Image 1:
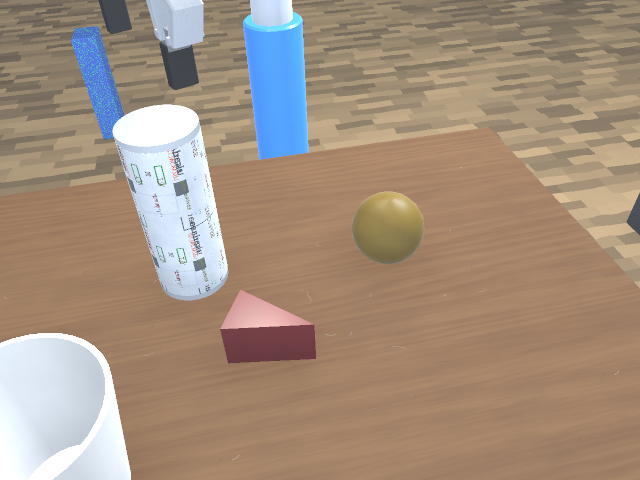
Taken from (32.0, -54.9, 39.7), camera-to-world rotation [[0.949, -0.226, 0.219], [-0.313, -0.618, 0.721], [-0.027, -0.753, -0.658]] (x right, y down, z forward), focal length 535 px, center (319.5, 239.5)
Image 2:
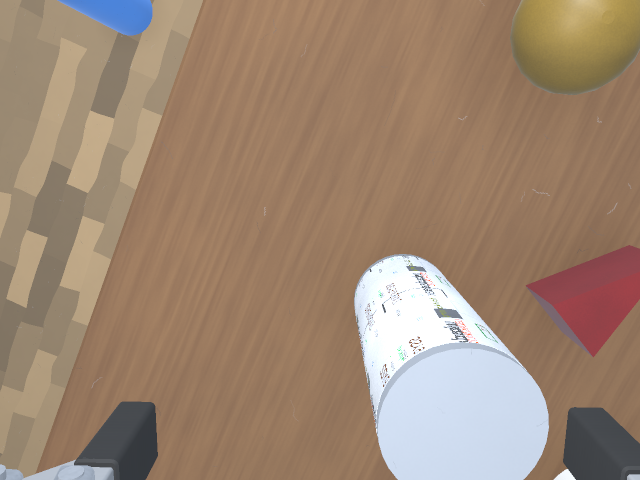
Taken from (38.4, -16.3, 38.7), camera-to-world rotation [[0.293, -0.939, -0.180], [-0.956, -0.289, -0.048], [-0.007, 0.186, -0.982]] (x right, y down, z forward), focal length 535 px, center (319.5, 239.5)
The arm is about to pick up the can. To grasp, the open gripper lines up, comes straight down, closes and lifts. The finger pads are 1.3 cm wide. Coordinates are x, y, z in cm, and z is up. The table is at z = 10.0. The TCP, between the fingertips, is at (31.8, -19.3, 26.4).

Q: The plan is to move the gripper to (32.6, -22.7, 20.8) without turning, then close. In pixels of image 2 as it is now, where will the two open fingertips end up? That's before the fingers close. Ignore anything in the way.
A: (305, 352) and (594, 355)

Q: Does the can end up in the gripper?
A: Yes

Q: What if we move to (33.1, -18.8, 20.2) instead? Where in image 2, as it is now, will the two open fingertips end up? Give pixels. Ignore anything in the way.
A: (206, 303) and (490, 306)
